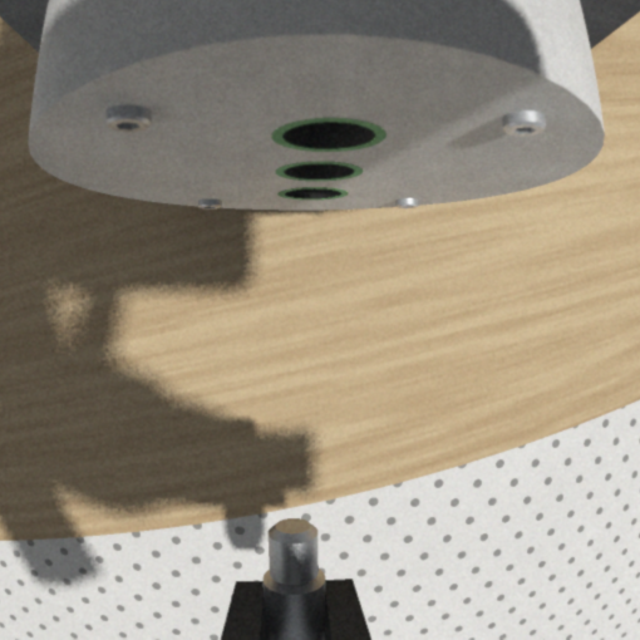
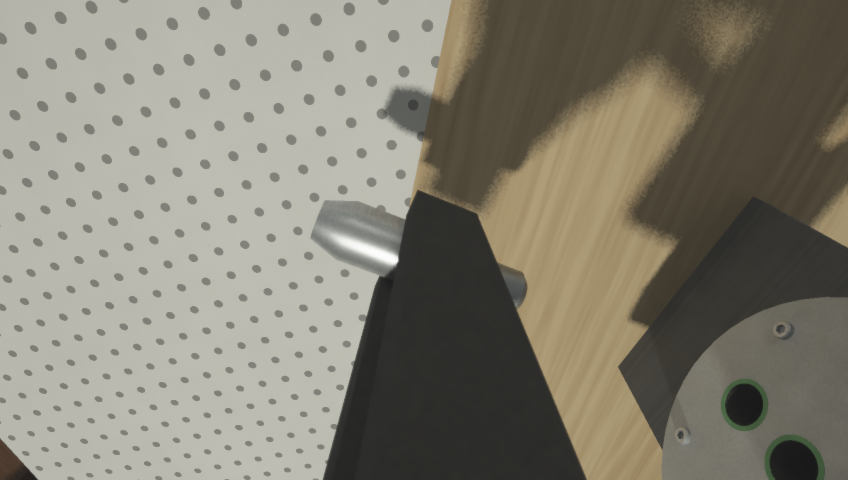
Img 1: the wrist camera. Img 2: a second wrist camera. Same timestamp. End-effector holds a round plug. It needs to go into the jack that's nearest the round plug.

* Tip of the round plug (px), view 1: (292, 525)
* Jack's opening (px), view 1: (313, 193)
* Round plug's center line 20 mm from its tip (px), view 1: (294, 598)
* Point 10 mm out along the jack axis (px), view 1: (313, 244)
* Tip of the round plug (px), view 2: (519, 294)
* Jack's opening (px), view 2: (743, 404)
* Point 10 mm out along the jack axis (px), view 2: (712, 392)
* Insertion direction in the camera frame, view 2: [0.91, 0.37, 0.16]
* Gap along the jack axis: 69.7 mm
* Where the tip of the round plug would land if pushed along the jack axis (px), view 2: (749, 386)
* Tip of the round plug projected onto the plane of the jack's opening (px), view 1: (290, 196)
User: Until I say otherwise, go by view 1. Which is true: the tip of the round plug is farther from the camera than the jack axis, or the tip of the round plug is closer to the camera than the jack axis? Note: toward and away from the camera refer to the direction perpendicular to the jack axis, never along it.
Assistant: Farther
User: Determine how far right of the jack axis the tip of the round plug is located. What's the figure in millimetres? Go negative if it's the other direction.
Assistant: -4.5
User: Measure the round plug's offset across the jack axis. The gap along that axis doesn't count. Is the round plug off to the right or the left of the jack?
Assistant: It's off to the left.
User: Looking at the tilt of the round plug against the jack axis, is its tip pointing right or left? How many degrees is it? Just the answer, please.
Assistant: 1° left
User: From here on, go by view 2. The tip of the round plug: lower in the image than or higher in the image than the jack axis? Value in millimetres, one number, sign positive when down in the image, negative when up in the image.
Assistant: -5.0
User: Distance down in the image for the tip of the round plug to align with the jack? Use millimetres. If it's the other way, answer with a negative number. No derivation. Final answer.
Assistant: 5.0
